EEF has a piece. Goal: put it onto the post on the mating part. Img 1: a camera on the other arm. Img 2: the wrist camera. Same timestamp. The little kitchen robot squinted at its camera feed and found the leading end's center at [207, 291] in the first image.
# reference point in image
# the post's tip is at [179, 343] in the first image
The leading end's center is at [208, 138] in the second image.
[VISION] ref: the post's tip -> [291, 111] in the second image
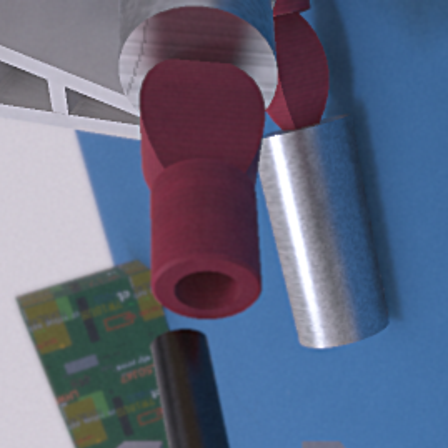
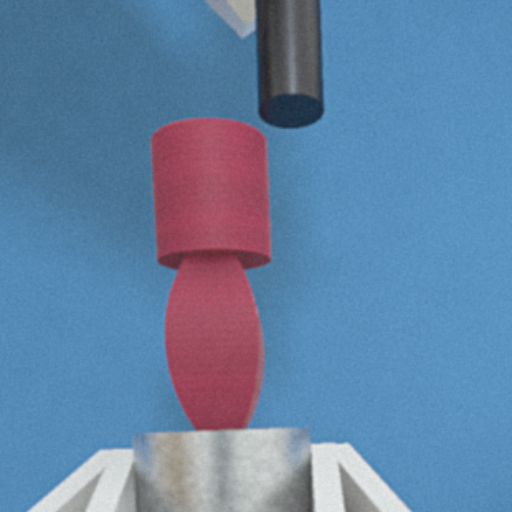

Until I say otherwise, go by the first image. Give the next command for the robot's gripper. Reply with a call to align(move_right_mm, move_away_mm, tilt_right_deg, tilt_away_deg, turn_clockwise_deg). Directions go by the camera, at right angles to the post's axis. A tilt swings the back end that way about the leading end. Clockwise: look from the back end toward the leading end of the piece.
align(-3.7, 7.2, -8, -2, 0)
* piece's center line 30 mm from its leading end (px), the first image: [198, 54]
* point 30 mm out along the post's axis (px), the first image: [134, 115]
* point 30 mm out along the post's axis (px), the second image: [302, 448]
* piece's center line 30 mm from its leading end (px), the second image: [223, 465]
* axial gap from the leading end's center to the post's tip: 0.9 mm
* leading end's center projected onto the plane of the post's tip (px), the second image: [208, 129]
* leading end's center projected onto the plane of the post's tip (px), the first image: [209, 299]

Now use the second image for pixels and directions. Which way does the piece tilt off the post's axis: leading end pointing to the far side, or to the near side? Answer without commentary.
near side

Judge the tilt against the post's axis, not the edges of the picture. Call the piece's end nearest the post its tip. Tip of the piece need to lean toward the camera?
No

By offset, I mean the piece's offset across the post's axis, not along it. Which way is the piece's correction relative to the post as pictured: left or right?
Right
